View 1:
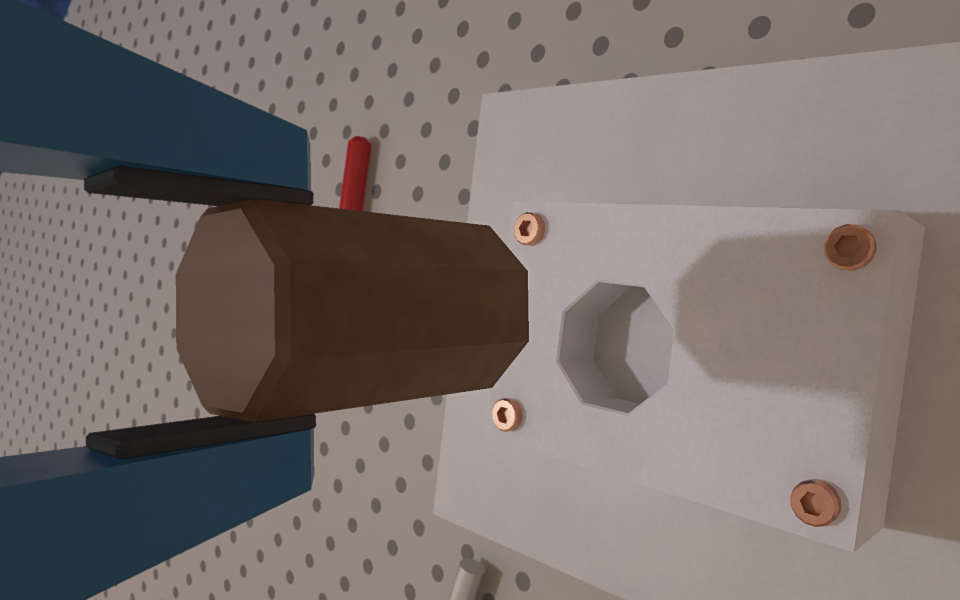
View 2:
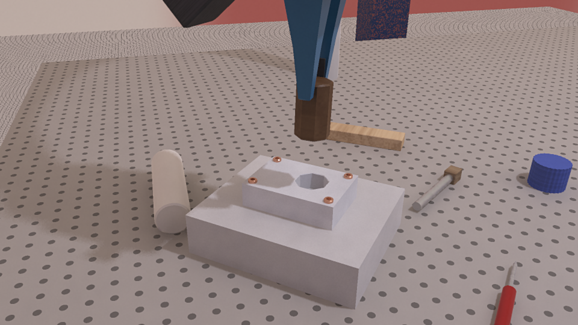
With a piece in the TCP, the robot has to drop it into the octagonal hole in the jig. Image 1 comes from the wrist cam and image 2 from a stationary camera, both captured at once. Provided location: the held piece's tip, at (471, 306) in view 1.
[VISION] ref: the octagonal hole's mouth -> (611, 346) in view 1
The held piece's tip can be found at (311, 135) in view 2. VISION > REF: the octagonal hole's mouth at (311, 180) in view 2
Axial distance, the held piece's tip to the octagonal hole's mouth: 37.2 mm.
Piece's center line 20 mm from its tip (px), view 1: (357, 308)
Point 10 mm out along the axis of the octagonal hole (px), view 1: (581, 346)
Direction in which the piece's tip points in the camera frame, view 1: [0.68, 0.00, 0.74]
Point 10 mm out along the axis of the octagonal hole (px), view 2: (312, 168)
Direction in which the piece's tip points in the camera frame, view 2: [-0.04, 0.91, 0.42]
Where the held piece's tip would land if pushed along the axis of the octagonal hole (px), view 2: (310, 184)
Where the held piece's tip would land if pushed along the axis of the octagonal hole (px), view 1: (609, 315)

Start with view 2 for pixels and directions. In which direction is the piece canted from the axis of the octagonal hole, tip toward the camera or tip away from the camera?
Toward

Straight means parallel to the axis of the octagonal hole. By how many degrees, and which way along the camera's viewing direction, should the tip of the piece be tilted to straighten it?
3° away from the camera

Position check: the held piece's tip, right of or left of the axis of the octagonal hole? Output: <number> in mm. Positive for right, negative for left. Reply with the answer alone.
-0.9

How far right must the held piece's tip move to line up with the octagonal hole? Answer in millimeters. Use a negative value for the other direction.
+0.9

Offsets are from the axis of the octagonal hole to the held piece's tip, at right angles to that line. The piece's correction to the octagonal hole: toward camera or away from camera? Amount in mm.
Away from camera, 5.3 mm.

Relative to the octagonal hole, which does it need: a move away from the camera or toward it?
away
